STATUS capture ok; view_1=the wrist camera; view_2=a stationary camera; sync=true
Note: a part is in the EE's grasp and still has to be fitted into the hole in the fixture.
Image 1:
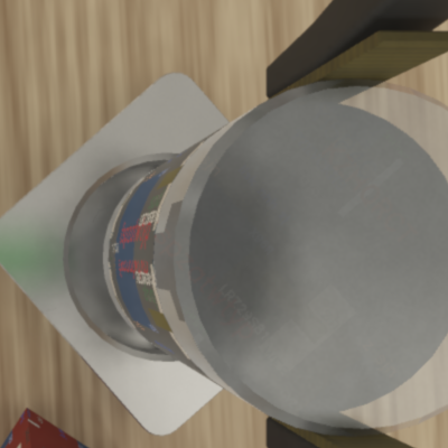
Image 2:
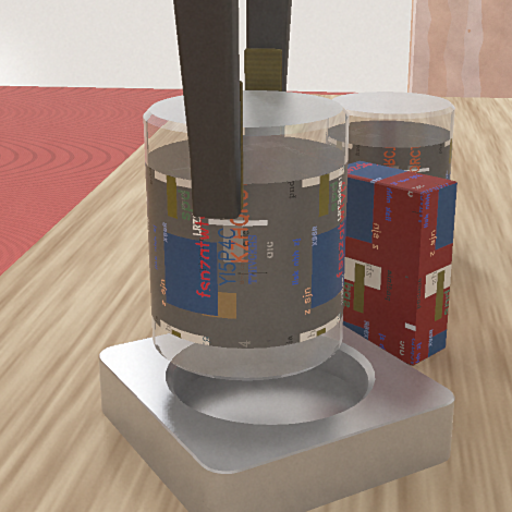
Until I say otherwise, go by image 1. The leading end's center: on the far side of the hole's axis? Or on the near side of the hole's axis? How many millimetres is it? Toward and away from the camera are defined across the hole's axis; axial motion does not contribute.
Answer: Far side, 8 mm
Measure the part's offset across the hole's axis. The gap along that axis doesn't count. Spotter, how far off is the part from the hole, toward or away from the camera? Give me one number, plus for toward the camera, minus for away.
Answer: -8 mm
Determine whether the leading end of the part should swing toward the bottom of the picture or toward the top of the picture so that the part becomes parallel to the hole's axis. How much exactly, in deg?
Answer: 0.0°
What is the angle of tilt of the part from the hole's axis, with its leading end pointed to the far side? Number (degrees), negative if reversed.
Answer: 0.0
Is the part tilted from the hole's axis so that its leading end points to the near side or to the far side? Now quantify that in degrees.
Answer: 0.0°
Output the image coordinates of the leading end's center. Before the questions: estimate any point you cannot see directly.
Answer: (201,257)
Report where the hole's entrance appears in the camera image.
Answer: (167,257)
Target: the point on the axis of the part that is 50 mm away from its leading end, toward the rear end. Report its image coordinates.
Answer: (279,257)
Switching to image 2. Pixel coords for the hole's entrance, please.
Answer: (269,371)
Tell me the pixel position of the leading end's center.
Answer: (247,339)
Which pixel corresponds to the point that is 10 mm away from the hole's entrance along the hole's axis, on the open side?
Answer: (269,344)
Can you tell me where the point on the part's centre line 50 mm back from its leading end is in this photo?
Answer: (246,195)
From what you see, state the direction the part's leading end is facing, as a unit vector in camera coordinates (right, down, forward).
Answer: [0.01, 0.94, 0.33]
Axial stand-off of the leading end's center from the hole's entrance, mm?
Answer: 11 mm
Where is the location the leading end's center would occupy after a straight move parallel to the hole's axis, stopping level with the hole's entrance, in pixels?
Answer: (247,369)
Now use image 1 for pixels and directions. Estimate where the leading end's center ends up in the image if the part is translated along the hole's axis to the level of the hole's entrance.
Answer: (190,257)
